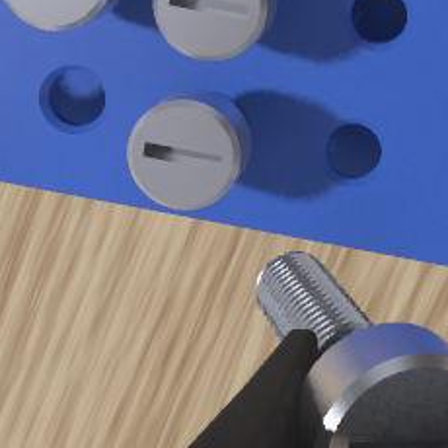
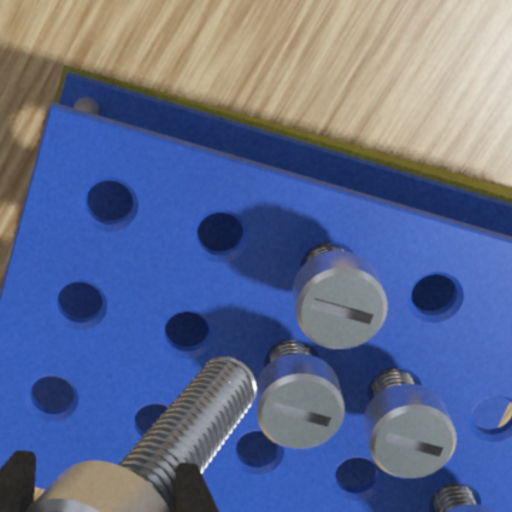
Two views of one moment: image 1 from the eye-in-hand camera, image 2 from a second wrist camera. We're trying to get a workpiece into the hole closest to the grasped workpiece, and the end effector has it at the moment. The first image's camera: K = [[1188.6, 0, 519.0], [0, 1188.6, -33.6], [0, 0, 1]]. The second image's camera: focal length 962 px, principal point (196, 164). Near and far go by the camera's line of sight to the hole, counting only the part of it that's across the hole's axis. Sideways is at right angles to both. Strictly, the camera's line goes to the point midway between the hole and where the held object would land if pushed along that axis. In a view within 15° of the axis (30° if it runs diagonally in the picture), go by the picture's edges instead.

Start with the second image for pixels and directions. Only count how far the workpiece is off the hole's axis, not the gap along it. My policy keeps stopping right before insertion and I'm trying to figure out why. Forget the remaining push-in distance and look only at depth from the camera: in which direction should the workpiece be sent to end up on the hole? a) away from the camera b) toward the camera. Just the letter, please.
a
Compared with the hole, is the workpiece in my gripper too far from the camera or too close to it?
It's too close to the camera.
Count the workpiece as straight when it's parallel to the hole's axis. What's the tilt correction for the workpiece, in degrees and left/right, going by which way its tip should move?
24° left
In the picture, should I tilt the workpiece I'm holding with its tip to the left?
Yes
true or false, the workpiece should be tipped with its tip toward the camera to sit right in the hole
true
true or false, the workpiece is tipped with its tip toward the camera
false
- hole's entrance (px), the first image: (352, 153)
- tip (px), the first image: (290, 285)
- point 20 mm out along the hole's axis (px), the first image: (332, 192)
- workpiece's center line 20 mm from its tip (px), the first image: (343, 358)
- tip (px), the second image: (229, 382)
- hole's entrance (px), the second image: (220, 236)
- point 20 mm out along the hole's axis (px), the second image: (223, 285)
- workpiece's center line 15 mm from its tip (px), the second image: (181, 442)
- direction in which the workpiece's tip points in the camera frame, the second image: [0.40, -0.27, 0.88]
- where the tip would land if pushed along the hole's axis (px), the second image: (220, 230)
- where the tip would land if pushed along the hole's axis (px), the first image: (353, 160)
